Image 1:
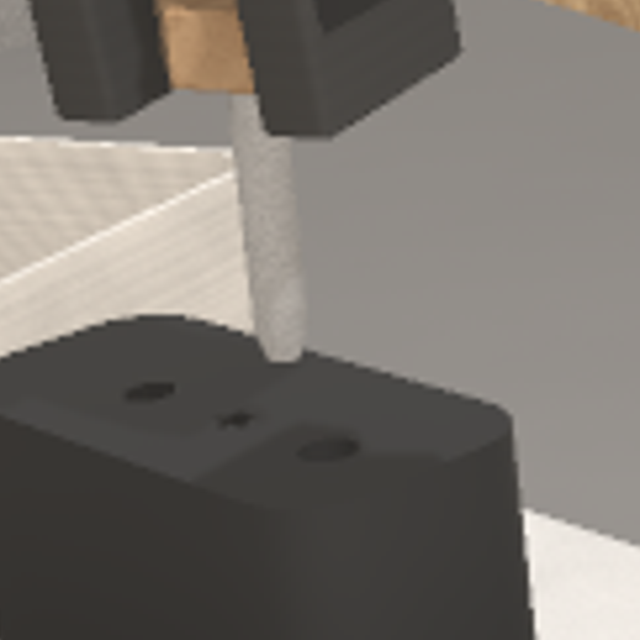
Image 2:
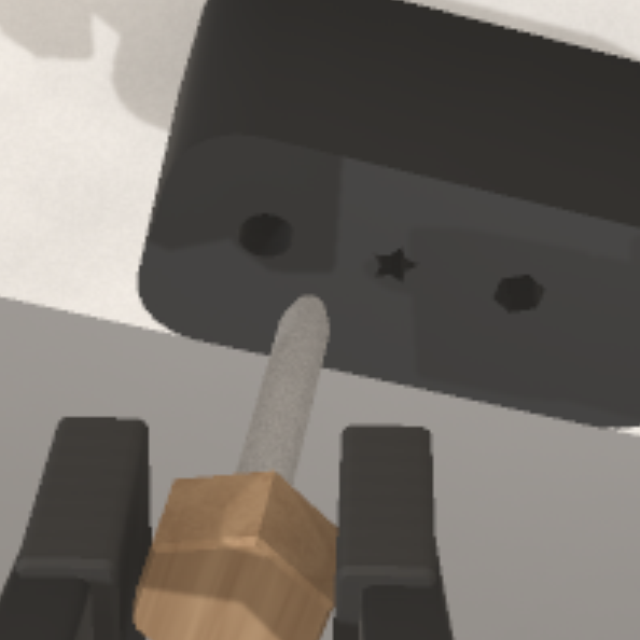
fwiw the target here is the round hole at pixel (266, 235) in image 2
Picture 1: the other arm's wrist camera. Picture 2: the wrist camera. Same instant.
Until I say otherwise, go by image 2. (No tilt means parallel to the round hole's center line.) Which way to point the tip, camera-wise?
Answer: Toward the camera.
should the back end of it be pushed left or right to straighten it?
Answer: right
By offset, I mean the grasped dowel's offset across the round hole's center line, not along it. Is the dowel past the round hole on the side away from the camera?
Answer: Yes
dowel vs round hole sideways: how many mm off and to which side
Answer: 5.8 mm, right
